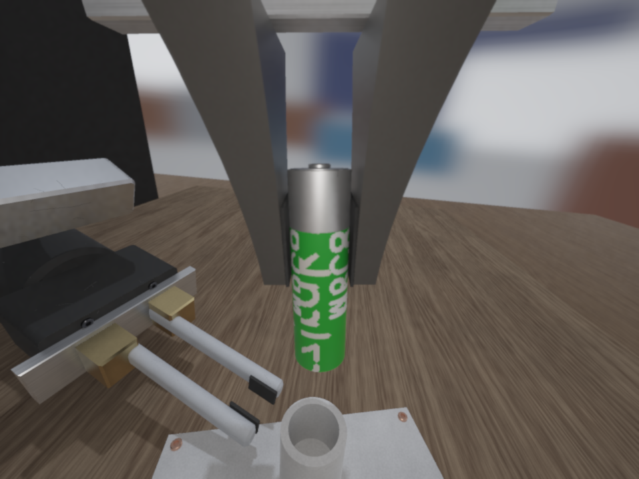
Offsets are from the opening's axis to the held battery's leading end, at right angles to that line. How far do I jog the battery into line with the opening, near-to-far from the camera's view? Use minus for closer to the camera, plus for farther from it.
-5.8 mm
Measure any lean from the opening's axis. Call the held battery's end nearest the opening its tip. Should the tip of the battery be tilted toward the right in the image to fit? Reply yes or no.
no
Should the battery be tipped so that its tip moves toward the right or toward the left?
Its tip should move toward the left.
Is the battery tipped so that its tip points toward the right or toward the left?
Its tip points toward the right.
